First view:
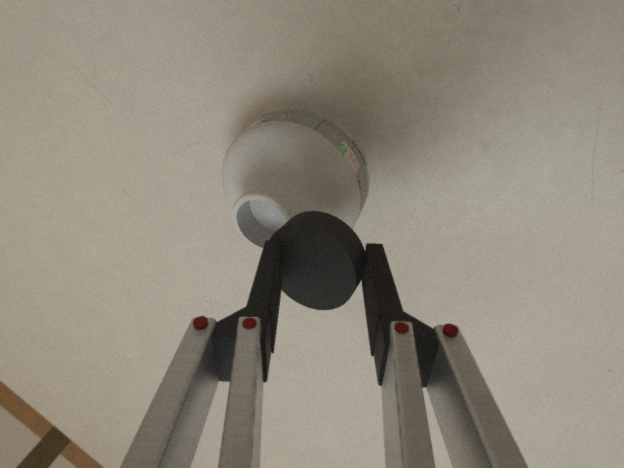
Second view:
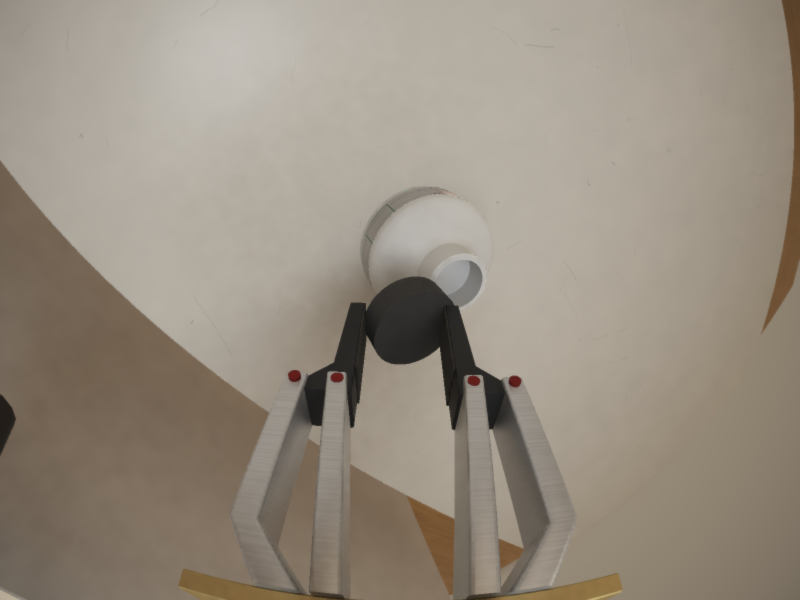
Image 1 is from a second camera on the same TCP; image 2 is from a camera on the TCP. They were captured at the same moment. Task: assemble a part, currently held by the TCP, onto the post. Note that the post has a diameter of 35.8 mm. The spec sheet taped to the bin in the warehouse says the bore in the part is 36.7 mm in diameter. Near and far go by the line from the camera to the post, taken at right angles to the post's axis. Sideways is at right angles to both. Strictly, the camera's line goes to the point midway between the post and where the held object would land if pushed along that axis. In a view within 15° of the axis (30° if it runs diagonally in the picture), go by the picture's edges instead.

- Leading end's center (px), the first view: (322, 253)
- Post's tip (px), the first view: (262, 225)
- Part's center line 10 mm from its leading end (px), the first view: (312, 265)
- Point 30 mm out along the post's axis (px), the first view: (233, 262)
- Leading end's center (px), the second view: (404, 313)
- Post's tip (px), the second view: (458, 284)
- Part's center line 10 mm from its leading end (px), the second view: (413, 326)
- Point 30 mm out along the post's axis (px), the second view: (486, 313)
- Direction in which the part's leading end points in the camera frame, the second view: [-0.40, -0.55, 0.74]
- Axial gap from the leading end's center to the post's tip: 14.0 mm
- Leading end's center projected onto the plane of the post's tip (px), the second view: (395, 299)
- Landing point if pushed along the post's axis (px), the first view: (331, 235)
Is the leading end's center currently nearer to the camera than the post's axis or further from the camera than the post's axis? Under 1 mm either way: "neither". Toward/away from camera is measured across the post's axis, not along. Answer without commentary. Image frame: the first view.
Nearer
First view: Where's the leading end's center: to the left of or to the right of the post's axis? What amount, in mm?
30.3 mm right
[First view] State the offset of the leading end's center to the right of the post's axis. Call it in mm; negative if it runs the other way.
30.3
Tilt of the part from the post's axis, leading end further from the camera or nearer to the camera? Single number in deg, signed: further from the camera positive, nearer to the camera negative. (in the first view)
2
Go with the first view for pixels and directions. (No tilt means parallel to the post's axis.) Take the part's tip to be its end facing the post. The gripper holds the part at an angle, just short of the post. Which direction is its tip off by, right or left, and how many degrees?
Right, 8 degrees
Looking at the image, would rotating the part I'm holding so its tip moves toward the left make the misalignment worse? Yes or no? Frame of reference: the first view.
No
